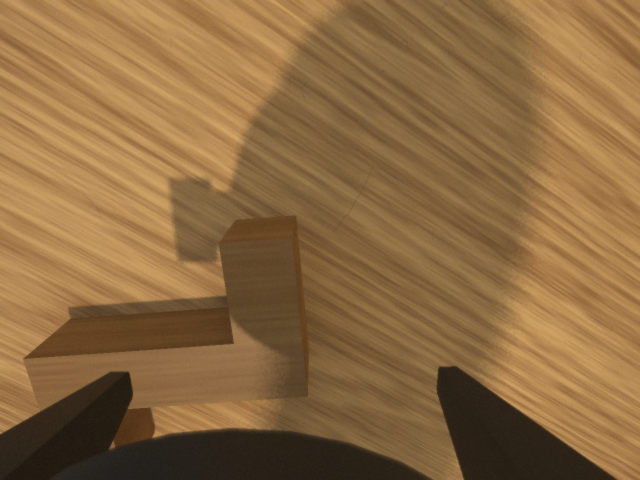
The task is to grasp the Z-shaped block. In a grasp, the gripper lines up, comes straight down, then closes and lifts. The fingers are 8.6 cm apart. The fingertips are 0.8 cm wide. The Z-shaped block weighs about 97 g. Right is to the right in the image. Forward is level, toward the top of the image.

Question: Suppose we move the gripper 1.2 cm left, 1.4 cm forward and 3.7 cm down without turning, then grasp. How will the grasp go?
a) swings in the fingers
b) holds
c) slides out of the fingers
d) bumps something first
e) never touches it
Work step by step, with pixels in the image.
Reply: Open fingertips: (137, 284) and (378, 281)
Their height above the table: 3.6 cm
Way in: clear.
Between the pads: nothing. They close 0.3 cm short of it.
Answer: e

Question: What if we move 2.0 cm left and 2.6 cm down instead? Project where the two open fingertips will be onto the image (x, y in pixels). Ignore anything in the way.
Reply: (104, 335) and (357, 331)

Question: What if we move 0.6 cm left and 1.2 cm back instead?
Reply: (114, 418) and (411, 413)

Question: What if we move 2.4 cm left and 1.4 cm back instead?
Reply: (54, 424) and (350, 419)

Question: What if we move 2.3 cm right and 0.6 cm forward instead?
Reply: (213, 364) and (523, 359)
